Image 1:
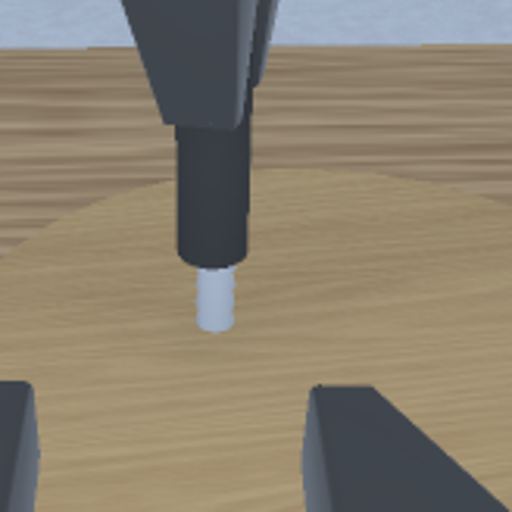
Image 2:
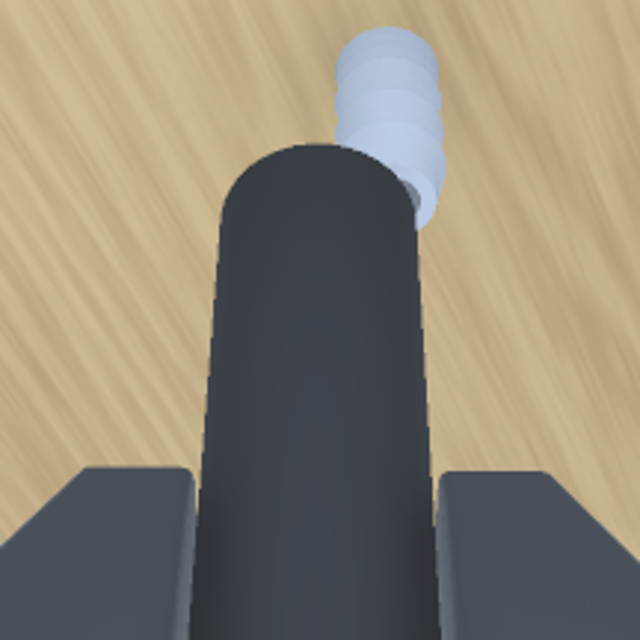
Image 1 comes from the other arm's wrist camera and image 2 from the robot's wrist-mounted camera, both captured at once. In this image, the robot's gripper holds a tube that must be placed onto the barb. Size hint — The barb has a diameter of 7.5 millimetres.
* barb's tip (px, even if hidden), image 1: (216, 248)
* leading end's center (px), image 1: (212, 252)
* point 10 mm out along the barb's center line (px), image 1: (216, 200)
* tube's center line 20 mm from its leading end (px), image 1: (213, 150)
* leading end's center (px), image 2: (318, 223)
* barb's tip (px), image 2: (392, 201)
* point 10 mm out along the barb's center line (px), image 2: (395, 294)
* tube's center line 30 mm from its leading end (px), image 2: (315, 552)
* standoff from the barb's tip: 2.0 mm
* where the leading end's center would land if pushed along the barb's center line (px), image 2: (318, 205)
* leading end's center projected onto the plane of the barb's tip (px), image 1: (212, 261)
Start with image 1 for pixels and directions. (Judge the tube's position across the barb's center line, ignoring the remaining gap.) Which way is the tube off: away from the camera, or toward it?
toward
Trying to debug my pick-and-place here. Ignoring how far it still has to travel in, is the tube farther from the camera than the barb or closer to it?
Closer
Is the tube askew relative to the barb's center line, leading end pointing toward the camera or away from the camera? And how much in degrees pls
toward, 0.2°
